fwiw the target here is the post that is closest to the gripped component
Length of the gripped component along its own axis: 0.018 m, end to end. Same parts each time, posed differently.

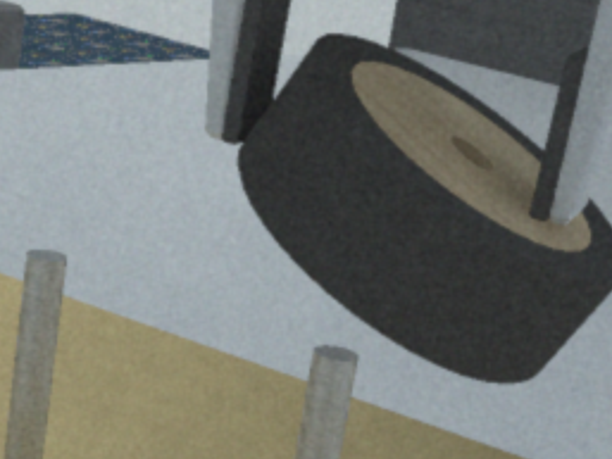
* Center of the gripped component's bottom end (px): (389, 257)
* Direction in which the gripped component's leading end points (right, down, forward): [-0.52, 0.71, 0.47]
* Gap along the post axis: 16.1 mm

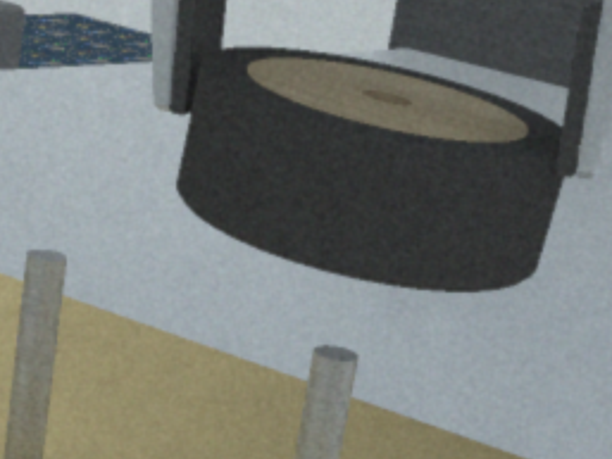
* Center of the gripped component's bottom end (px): (354, 226)
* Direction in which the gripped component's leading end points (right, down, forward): [-0.19, 0.91, 0.37]
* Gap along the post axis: 18.5 mm

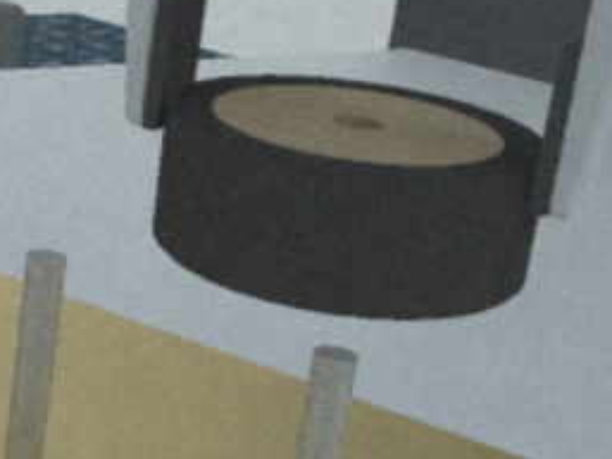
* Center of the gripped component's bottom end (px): (336, 253)
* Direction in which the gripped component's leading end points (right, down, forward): [-0.10, 0.92, 0.39]
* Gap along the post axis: 15.8 mm

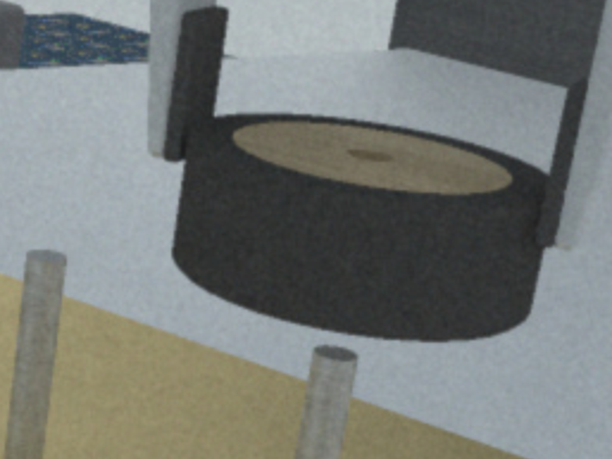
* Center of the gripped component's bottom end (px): (348, 282)
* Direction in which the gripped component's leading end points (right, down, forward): [-0.12, 0.93, 0.34]
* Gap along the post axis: 10.2 mm

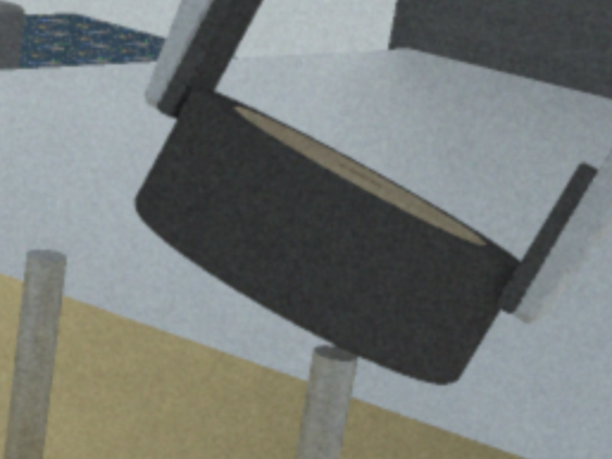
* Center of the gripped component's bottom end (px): (293, 292)
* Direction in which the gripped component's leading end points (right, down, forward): [-0.46, 0.85, 0.23]
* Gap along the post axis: 9.7 mm

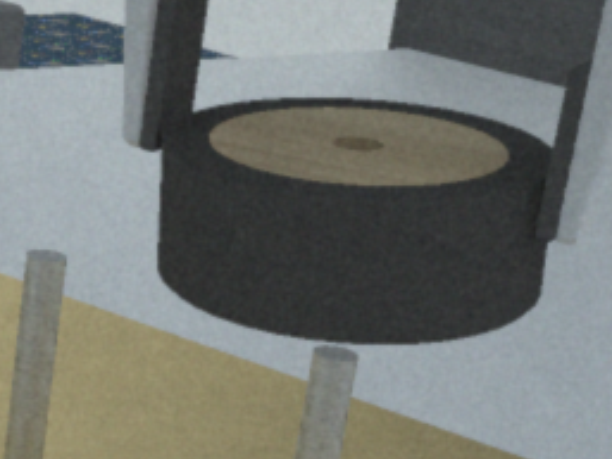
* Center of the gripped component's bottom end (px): (346, 277)
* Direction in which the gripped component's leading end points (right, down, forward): [-0.03, 0.92, 0.39]
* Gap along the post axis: 14.3 mm

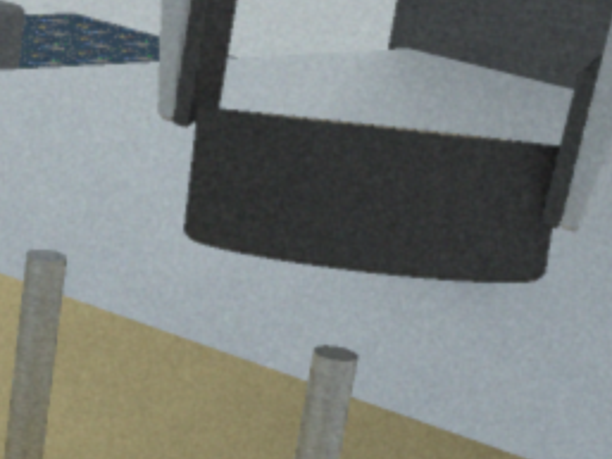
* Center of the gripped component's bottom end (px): (361, 256)
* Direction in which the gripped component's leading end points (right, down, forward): [-0.11, 0.98, 0.17]
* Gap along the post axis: 13.8 mm

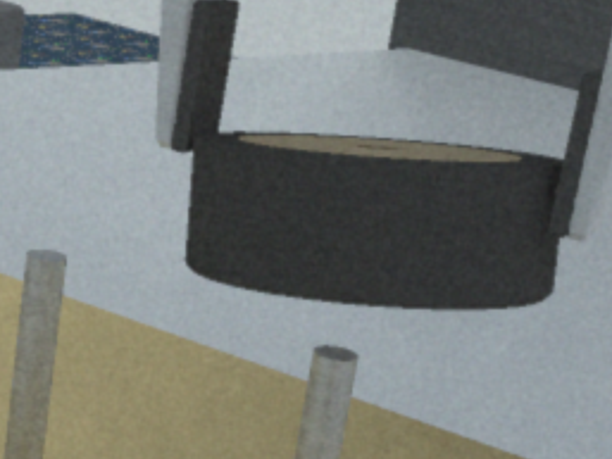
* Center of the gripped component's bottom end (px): (366, 279)
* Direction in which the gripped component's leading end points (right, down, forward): [-0.06, 0.98, 0.20]
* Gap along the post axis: 11.7 mm
